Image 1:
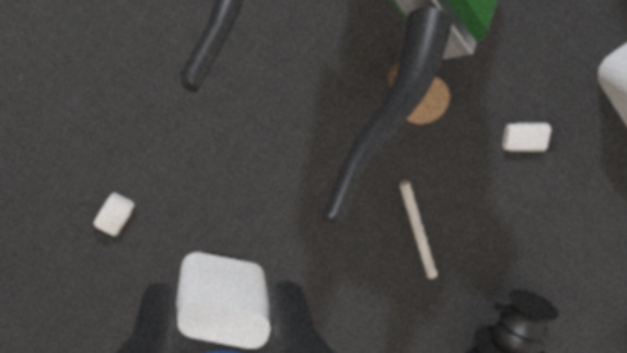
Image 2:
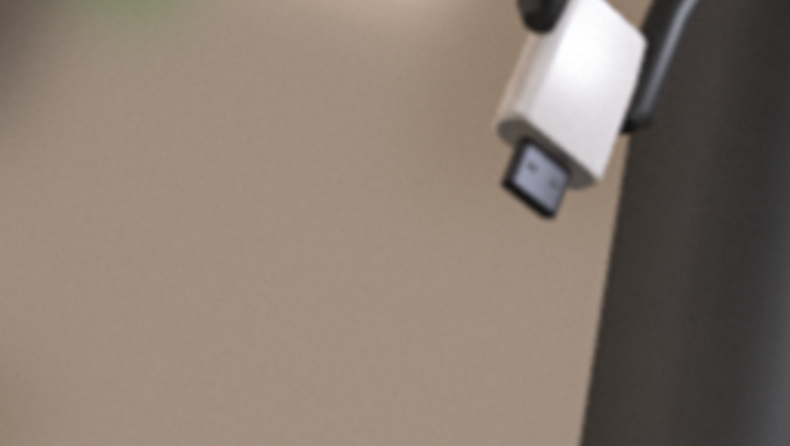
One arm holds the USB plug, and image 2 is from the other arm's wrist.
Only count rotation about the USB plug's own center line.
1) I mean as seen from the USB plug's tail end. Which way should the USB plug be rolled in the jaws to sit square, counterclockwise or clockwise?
Counterclockwise
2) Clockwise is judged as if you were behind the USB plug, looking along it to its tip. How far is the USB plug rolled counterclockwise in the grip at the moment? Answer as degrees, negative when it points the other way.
-13
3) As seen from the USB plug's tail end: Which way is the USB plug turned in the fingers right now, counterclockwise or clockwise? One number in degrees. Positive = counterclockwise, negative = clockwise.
-13
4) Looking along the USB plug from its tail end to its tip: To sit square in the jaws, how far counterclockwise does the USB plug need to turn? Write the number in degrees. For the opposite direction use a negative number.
+13
